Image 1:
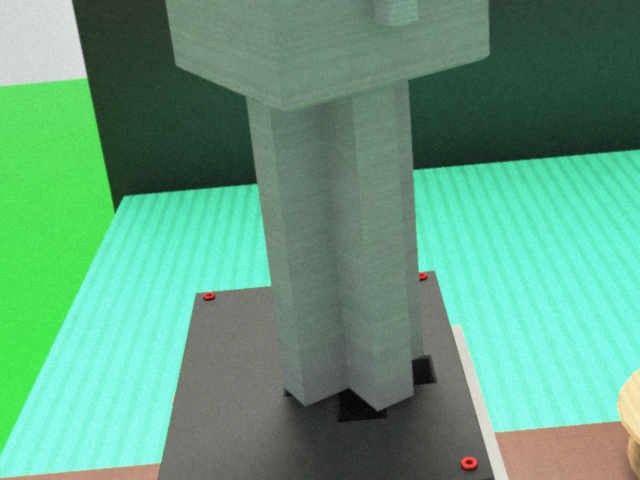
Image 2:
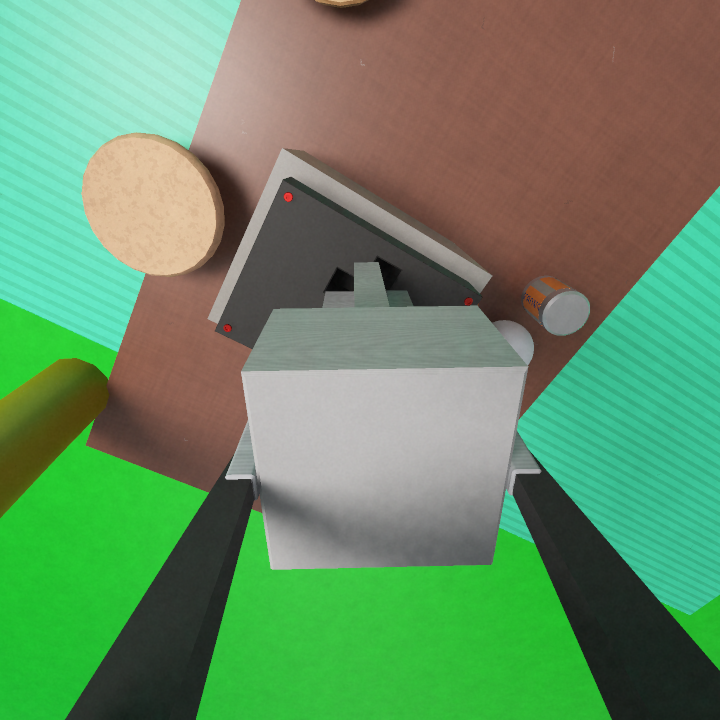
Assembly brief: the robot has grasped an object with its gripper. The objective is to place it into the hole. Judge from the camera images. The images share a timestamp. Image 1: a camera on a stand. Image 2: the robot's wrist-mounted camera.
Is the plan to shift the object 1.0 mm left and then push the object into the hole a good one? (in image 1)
Not yet. That move goes the wrong way. Twist the object 30.2° clockwise, as seen from its tail end. Shift the object 1.0 mm right. Then guide it straight in.
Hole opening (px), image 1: [358, 375]
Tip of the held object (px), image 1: [355, 370]
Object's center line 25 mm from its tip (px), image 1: [348, 296]
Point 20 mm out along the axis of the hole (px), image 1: [353, 316]
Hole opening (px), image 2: [367, 300]
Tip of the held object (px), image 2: [366, 302]
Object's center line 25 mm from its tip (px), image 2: [368, 319]
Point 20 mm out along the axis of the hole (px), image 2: [369, 313]
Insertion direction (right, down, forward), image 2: [-0.02, -0.43, 0.90]
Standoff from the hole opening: 1.4 mm
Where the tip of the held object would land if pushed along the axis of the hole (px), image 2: [366, 301]
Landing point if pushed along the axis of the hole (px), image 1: [355, 374]
